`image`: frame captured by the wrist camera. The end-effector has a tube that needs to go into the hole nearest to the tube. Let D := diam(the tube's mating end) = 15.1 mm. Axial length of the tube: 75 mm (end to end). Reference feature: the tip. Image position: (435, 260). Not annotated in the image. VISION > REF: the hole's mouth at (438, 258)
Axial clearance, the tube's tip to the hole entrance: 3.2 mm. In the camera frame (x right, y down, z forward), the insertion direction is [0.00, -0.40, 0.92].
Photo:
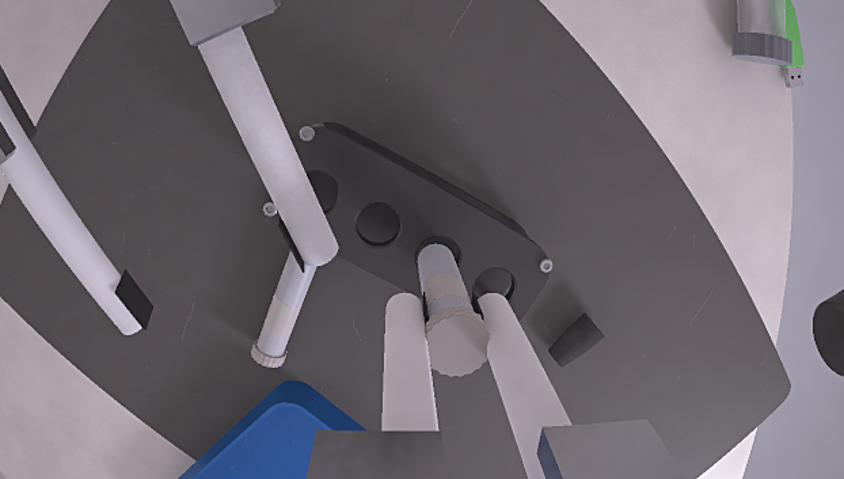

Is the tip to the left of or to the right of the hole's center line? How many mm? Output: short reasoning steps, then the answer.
Tip at (435, 260), hole at (438, 258)
Gap along the axis ≈ 3.2 mm
Pushed straight in, it lands at (434, 258)
Its miss has a component of 3.3 px left
Scale that way ≈ 2.38 px/mm
Offset = 3.3 / 2.38 = 1.4 mm
Final answer: Left, 1.4 mm
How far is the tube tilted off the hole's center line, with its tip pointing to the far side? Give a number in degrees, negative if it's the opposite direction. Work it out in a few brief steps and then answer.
If it were straight, the tube would be seen about 20° from end-on
It's seen about 19° from end-on
Its rear end leans 20 - 19 = 1° to the near side, so its tip points to the far side
Final answer: 1
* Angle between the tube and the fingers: 0°
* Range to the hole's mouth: 20.5 cm
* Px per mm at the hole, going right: 2.4
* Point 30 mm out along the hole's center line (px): (445, 284)
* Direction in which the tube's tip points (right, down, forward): [0.00, -0.38, 0.93]
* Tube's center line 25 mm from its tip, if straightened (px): (441, 283)
